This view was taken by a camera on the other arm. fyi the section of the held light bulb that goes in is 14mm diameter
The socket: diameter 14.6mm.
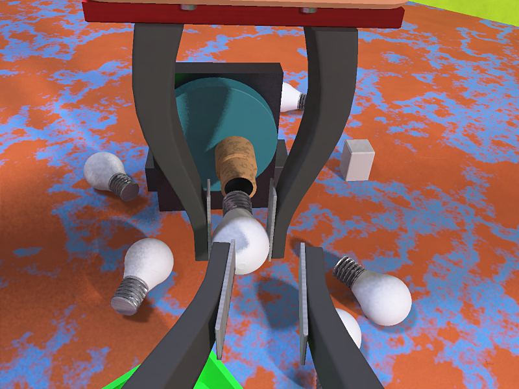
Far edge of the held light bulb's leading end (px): (237, 211)
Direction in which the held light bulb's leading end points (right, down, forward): [-0.09, -0.62, 0.78]
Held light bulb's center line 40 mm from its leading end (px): (241, 262)

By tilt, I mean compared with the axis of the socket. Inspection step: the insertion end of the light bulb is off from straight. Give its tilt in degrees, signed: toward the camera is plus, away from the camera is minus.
-2°
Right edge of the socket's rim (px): (253, 187)

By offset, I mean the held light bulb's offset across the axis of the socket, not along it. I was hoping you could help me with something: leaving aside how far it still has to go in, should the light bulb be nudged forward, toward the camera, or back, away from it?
back

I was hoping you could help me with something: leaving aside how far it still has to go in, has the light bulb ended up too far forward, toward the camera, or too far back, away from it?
forward
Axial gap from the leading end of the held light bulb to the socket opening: 1.2 cm
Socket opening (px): (238, 188)

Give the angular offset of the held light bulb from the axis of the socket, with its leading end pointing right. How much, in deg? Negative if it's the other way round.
1
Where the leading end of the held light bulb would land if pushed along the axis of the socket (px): (234, 185)
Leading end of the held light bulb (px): (236, 201)
